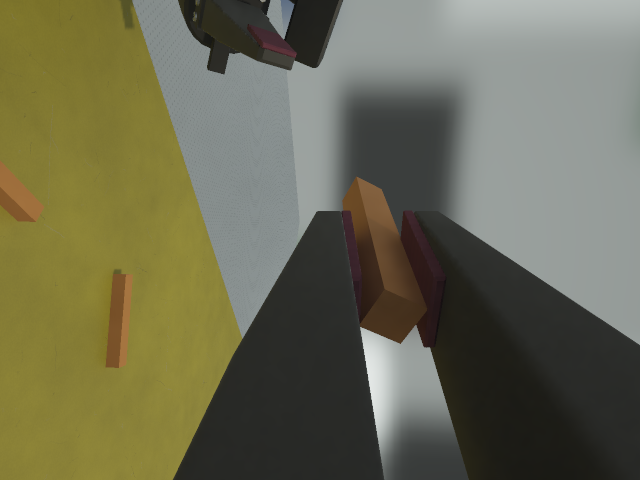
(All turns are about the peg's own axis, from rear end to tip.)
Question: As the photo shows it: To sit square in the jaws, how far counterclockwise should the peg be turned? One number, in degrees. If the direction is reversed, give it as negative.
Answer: 28
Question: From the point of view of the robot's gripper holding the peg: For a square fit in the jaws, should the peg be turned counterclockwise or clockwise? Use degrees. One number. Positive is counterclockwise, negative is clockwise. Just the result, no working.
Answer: 28
